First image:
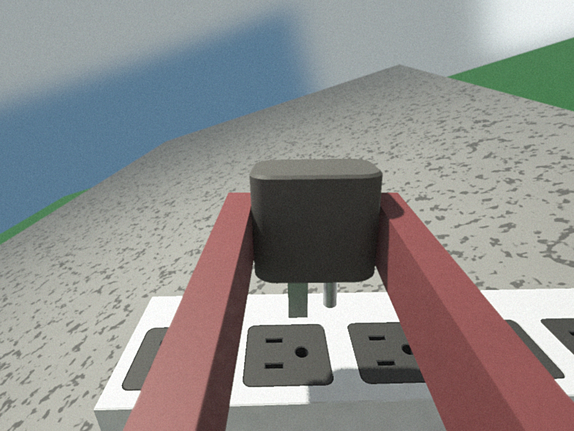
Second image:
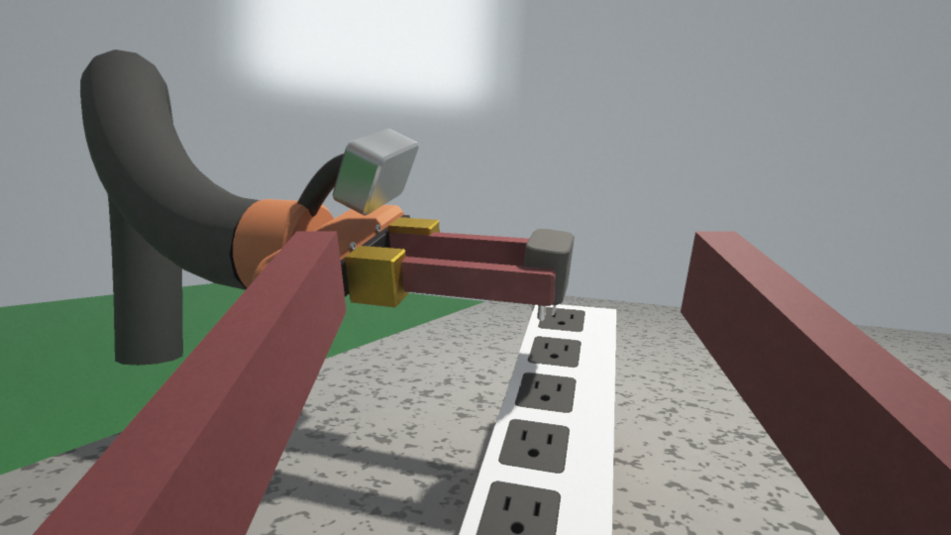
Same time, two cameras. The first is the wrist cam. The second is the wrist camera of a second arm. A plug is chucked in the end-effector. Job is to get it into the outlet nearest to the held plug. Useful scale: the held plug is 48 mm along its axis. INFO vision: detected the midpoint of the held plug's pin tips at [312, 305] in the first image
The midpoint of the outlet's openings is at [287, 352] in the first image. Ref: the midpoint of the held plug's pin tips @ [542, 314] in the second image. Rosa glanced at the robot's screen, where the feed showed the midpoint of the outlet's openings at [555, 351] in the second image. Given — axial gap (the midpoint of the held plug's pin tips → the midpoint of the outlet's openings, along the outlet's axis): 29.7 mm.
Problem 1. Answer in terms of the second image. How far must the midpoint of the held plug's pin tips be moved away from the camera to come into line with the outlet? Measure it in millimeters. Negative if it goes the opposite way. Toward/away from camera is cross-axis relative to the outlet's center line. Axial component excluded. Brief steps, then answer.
The second image: tip at [542, 314], outlet at [555, 351]
The first image: tip at [312, 305], outlet at [287, 352]
Let g be the gap along the axis, d the offset away from the second image's camera, and s the offset to the right in the second image
s ≈ -8.6 mm
In the second image it looks 21.2 mm out along the axis: 0.85 g + 0.53 d + 0.01 s = 21.2
In the first image it looks 8.6 mm across the axis (right is positive): -0.99 d - 0.14 s = 8.6
Solving: g = 29.7 mm, d = -7.5 mm
So: 7.5
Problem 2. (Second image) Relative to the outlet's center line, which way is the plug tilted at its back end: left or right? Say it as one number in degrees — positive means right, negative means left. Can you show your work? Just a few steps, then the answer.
Tip at [542, 314]
30 mm back along its center line: [547, 268]
If it were straight, that would be at [543, 268]
The difference has a component of 4.4 px right
At about 1.75 px/mm, that's 4.4 / 1.75 = 2.5 mm
Its back end leans asin(2.5 / 30) = 5° that way, so its tip points left
So: 5
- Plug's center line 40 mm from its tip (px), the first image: [313, 192]
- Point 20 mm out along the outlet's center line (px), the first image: [287, 312]
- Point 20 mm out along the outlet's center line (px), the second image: [556, 323]
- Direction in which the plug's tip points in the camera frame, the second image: [-0.05, 0.92, 0.39]
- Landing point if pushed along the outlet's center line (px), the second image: [541, 356]
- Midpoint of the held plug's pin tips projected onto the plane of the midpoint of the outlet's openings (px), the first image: [309, 367]
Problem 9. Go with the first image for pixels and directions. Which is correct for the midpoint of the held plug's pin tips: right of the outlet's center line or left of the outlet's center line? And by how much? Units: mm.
Right, 9.0 mm
